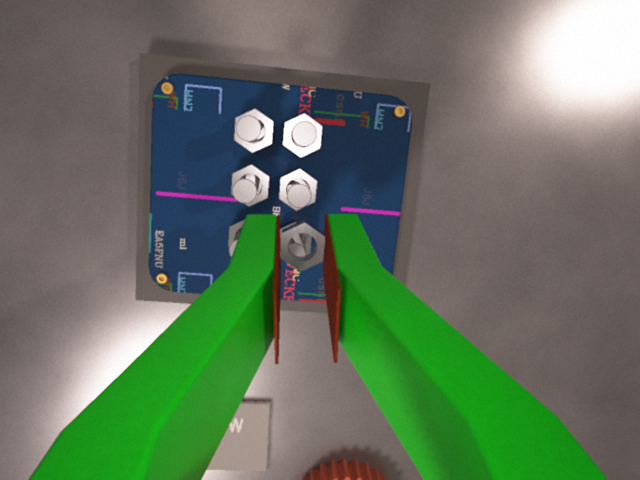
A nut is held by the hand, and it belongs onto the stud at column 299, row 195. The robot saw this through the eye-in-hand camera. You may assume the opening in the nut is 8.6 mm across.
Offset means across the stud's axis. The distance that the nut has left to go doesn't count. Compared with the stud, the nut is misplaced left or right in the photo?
Right

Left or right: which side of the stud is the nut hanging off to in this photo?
right

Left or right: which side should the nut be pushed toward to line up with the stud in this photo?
left

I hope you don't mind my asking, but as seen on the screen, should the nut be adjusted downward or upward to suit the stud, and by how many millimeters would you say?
Upward, 14.1 mm
